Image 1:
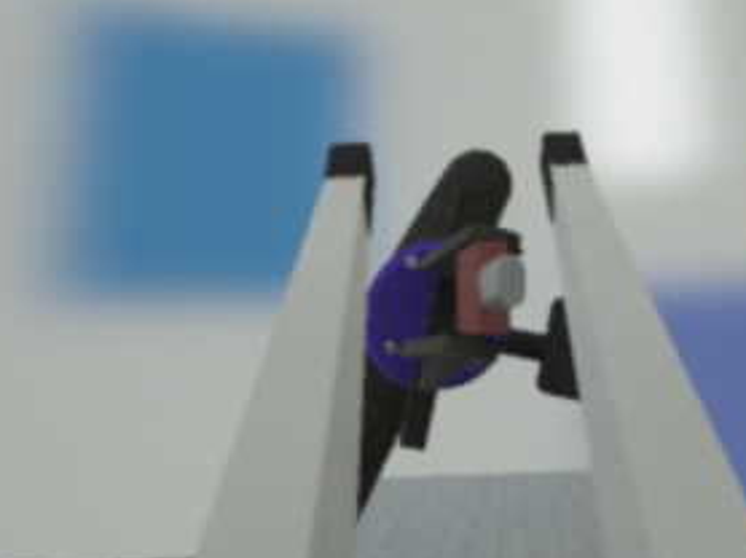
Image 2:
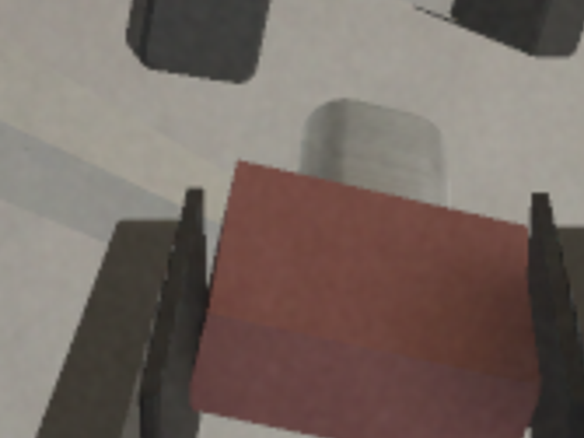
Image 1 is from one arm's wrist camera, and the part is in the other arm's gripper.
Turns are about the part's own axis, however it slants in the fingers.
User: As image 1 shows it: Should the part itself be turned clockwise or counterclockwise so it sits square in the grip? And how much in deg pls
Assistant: 13° clockwise

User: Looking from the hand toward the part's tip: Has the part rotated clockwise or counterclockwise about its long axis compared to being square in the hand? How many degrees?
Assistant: 13° clockwise

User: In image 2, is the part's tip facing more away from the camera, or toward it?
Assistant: away
